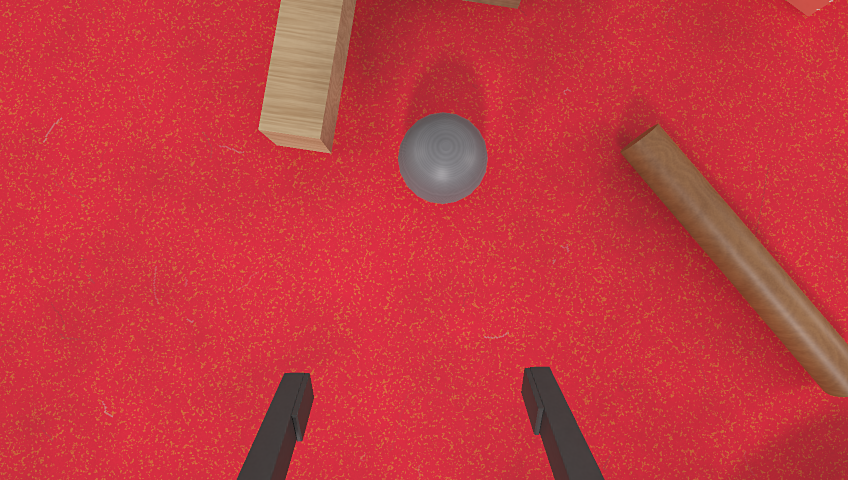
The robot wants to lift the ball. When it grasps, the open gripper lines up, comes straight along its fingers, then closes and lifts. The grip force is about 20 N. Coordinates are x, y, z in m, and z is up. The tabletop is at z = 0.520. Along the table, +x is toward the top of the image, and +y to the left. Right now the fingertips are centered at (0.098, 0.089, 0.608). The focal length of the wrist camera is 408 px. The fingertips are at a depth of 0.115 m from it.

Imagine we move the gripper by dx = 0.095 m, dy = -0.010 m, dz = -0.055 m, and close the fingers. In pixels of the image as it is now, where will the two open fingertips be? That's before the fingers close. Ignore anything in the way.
(370, 119) and (508, 117)

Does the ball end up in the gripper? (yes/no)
no

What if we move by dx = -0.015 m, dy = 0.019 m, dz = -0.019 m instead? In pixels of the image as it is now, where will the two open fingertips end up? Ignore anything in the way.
(268, 414) and (450, 409)

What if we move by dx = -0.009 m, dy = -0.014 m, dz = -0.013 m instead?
(367, 401) and (555, 396)

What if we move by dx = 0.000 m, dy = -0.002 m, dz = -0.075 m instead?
(356, 336) and (483, 333)

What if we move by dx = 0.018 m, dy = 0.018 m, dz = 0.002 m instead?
(245, 322) and (459, 317)

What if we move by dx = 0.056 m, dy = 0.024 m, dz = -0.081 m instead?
(307, 217) and (428, 215)

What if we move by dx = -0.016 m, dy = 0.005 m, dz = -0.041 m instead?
(327, 396) and (483, 392)

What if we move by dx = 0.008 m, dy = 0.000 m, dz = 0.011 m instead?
(301, 367) and (533, 362)
